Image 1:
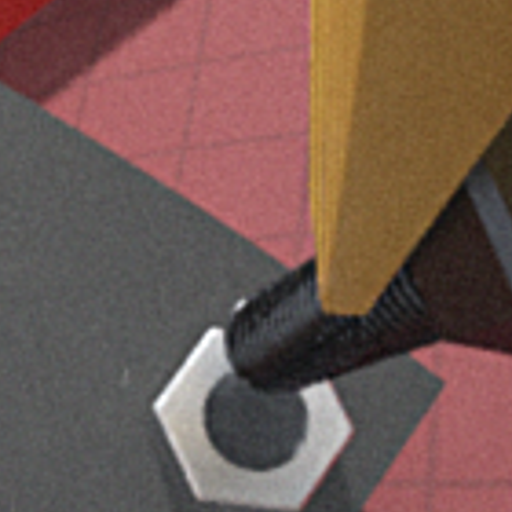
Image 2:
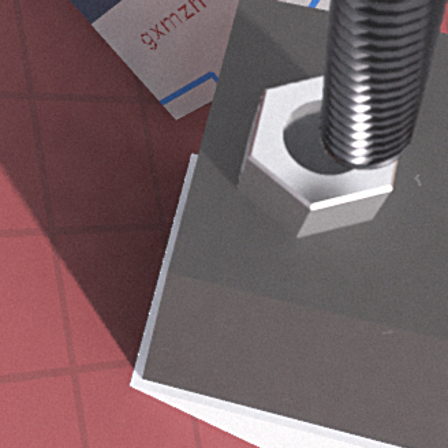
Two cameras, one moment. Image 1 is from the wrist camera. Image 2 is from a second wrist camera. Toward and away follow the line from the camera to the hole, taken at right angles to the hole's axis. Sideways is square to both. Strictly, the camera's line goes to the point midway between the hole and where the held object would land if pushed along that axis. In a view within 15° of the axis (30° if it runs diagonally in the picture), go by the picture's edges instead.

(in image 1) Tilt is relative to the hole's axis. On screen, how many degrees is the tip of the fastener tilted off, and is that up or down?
6°, up
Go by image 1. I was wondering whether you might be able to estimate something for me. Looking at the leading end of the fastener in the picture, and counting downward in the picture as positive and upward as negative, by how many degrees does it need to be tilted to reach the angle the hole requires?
+6°
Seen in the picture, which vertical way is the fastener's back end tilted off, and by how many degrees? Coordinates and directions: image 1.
Down, 6°
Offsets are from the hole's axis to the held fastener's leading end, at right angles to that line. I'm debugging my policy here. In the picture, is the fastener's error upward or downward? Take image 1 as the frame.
Upward
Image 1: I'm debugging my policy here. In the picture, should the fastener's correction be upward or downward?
Downward
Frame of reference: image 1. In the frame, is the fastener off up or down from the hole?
up
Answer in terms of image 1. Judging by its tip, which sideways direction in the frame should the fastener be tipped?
Right
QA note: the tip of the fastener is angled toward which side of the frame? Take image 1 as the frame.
Left
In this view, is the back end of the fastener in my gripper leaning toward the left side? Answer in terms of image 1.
No
